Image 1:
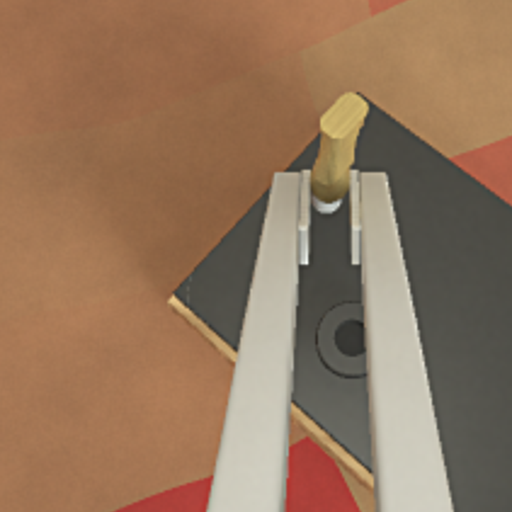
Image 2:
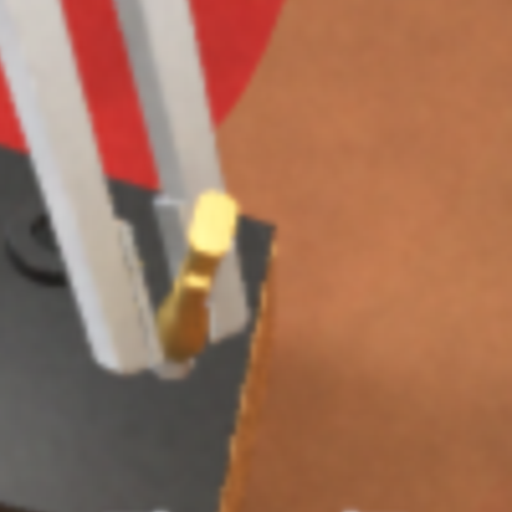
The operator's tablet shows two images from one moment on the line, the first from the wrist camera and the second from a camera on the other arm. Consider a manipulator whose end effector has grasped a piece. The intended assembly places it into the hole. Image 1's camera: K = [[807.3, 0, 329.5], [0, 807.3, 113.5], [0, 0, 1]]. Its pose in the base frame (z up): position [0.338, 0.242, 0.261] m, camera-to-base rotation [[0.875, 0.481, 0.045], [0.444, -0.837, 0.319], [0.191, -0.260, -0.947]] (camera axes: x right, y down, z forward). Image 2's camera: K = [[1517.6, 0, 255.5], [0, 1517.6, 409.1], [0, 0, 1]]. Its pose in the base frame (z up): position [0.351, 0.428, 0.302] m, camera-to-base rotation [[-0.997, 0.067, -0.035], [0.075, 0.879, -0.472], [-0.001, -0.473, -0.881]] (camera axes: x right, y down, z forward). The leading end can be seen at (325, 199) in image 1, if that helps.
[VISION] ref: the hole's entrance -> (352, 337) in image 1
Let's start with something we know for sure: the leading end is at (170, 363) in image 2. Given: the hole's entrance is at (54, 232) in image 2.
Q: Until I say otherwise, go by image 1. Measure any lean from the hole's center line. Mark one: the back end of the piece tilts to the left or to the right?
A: right
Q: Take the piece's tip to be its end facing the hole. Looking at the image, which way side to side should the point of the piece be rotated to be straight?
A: Right
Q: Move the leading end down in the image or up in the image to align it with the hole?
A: down
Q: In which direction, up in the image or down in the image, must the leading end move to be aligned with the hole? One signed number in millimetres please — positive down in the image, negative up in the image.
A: 33.8
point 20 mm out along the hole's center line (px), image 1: (354, 322)
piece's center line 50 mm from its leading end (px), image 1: (343, 118)
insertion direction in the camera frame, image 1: [0.00, 0.42, 0.91]
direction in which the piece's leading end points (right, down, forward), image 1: [-0.08, 0.42, 0.91]
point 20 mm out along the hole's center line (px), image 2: (69, 173)
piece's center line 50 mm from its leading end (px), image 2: (212, 226)
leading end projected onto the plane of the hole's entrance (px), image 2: (167, 368)
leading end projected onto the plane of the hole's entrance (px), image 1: (325, 202)
